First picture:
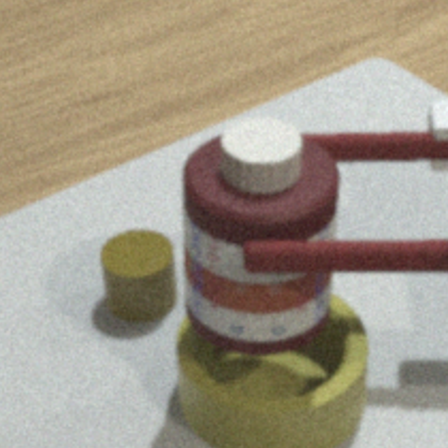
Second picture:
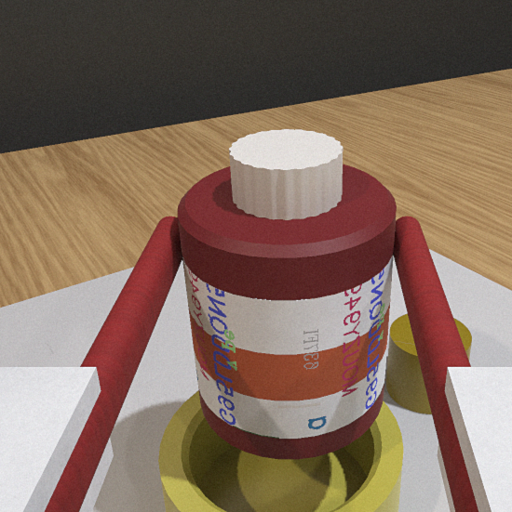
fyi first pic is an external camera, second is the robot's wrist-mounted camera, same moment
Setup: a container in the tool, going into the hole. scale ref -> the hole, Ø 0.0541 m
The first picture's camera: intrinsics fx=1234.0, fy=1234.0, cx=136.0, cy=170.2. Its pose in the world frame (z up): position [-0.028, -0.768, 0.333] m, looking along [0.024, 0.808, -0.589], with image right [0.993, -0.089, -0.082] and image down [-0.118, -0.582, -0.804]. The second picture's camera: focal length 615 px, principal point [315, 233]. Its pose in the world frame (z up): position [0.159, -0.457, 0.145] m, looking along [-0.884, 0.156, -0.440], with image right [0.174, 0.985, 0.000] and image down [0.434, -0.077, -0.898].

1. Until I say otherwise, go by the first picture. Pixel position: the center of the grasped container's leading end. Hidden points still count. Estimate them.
[257, 308]
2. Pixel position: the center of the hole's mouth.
[271, 341]
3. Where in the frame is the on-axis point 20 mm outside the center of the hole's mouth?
[270, 300]
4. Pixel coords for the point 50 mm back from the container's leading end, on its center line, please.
[260, 199]
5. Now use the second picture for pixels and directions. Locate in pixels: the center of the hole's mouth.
[282, 439]
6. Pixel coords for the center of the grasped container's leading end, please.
[292, 391]
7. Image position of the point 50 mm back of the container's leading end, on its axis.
[288, 241]
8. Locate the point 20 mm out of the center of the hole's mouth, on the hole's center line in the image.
[280, 385]
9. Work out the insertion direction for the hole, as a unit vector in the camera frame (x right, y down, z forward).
[0.00, 0.90, 0.44]
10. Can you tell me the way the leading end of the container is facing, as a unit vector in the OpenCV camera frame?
[0.00, 0.88, 0.48]
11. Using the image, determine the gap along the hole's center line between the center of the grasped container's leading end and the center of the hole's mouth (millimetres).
13.4 mm
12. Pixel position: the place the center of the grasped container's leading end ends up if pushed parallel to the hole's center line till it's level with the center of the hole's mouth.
[293, 427]
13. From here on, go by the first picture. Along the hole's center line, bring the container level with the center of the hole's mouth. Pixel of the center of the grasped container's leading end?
[257, 335]
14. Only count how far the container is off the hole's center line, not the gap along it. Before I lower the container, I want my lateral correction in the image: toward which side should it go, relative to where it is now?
The right.
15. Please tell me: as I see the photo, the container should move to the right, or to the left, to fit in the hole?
To the right
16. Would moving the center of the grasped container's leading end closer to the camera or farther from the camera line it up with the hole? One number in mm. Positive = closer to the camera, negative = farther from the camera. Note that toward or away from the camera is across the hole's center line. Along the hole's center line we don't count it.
3.2
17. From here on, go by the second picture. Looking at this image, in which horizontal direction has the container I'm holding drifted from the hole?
To the right.
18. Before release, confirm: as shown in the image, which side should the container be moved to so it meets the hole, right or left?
Left
